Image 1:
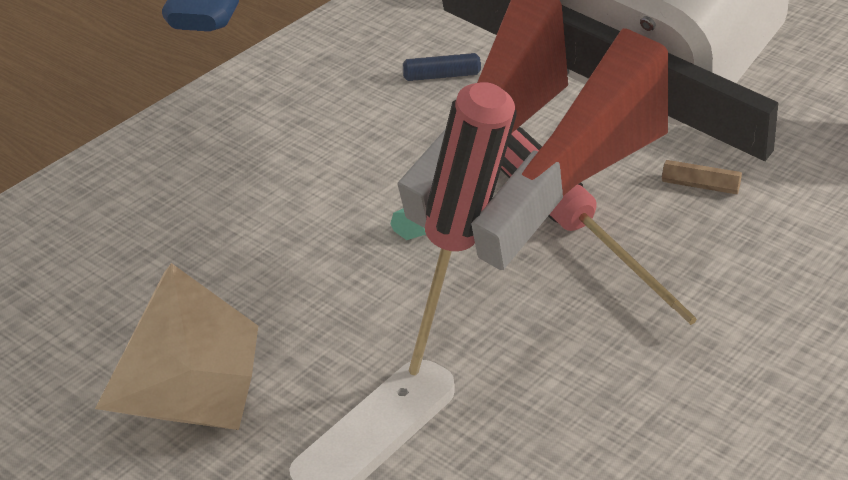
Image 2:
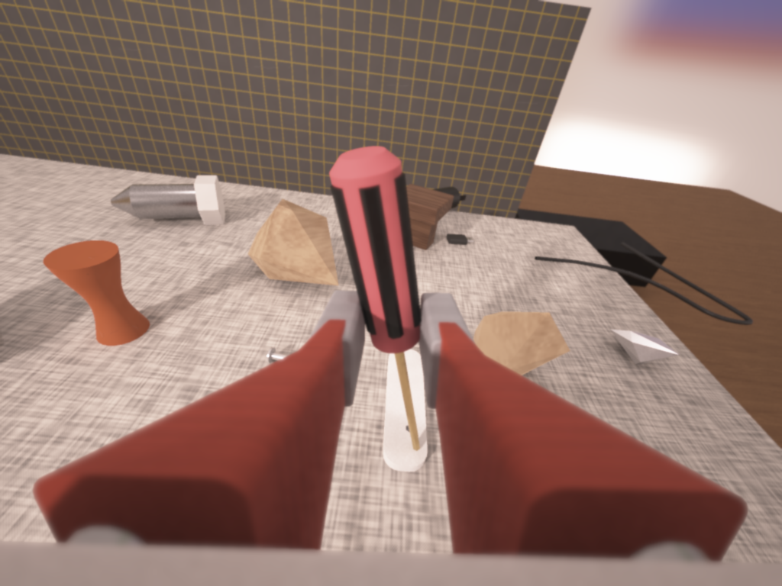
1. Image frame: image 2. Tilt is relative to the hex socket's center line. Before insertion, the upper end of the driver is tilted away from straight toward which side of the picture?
Left

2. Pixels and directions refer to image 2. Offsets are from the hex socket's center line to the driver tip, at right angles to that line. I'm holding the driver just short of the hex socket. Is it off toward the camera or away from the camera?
It's off toward the camera.

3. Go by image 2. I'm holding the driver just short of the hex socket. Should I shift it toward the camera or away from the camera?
I should shift it away from the camera.

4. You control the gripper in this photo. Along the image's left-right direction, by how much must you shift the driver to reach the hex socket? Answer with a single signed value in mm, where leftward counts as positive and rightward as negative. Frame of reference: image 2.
+5 mm

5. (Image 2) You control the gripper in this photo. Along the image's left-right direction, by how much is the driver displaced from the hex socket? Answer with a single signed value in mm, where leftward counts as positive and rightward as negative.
-5 mm

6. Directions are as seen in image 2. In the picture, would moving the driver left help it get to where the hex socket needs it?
Yes
